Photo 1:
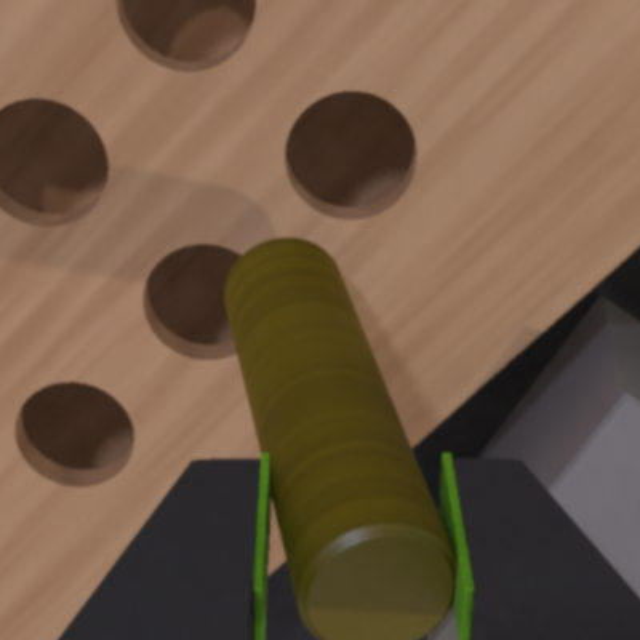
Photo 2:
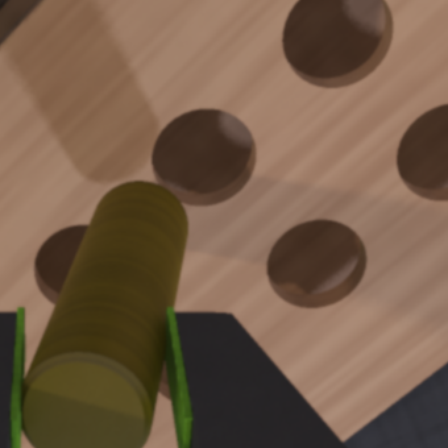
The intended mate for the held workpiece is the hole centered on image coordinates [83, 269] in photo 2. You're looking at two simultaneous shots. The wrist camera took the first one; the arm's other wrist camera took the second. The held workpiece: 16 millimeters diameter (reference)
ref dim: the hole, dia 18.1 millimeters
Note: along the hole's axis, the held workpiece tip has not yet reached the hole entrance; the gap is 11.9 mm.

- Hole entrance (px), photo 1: (351,156)
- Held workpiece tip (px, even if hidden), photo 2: (140,224)

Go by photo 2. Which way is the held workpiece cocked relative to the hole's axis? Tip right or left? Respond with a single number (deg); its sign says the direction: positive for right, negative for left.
9.0
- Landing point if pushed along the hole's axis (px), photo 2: (136,196)

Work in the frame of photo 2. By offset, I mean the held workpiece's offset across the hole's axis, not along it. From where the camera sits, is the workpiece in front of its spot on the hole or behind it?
in front

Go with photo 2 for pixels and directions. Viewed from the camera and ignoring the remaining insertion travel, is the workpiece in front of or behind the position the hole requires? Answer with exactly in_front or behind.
in_front
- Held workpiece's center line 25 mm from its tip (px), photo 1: (313,384)
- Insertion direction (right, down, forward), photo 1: [0.00, -0.48, 0.88]
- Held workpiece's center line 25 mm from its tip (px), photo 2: (123,283)
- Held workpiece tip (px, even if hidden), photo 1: (282,289)

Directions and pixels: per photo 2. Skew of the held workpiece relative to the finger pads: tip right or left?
Right
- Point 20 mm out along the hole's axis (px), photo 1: (354,205)
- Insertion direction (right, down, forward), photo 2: [0.00, -0.48, 0.88]

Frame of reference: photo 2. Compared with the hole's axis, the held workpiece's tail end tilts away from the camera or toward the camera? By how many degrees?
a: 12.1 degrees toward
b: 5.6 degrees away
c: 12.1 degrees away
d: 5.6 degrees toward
d
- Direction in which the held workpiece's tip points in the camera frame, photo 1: [-0.16, -0.54, 0.82]
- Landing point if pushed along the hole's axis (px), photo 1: (284,257)

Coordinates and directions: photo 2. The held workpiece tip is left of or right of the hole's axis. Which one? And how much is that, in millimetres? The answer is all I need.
10.5 mm right

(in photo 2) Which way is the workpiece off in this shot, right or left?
It's off to the right.
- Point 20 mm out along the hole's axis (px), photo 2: (85,324)

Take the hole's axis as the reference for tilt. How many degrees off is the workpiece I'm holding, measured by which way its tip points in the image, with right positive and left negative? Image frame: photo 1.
-9.4°

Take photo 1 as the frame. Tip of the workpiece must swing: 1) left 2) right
2
